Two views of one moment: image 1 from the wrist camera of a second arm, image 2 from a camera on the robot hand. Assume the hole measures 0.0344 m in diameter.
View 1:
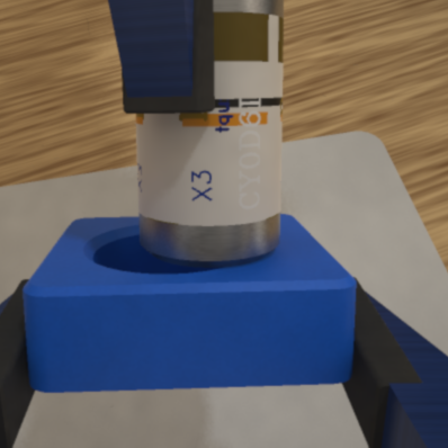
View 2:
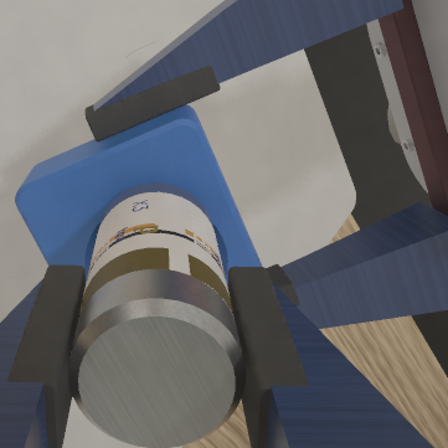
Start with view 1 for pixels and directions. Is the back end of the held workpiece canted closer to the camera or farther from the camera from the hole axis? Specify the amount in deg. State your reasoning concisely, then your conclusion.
Leading end at (209, 247)
20 mm back along its center line: (208, 155)
If it were straight, that would be at (208, 155)
The difference has a component of 0.0 px farther from the camera
At about 0.63 px/mm, that's 0.0 / 0.63 = 0.0 mm
Its back end leans asin(0.0 / 20) = 0° that way
Final answer: 0°
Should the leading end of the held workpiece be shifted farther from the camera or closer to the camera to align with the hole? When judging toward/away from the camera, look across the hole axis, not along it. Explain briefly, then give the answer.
View 1: leading end at (209, 247), hole at (170, 243)
View 2: leading end at (156, 233), hole at (156, 264)
Let g be the gap along the axis, d the offset away from view 1's camera, and s the offset to the right in view 1
s ≈ 8.5 mm
In view 1 it looks -0.9 mm out along the axis: 0.96 g + 0.29 d - 0.01 s = -0.9
In view 2 it looks 0.0 mm across the axis (right is positive): -0.93 d - 0.37 s = 0.0
Solving: g = 0.2 mm, d = -3.4 mm
Final answer: farther
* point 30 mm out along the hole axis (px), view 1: (167, 108)
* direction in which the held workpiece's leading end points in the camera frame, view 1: [0.02, 0.99, 0.17]
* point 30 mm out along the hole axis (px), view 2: (156, 330)
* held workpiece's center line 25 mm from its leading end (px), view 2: (156, 281)
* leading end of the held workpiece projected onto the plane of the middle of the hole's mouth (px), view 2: (156, 233)
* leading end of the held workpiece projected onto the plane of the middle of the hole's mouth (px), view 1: (209, 248)
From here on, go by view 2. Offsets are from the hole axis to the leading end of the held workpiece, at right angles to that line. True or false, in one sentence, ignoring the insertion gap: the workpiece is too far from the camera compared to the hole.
False, it is not too far from the camera.
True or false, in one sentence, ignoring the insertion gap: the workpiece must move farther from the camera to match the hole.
True, it must move farther from the camera.
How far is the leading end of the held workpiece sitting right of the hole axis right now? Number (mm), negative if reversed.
0.0
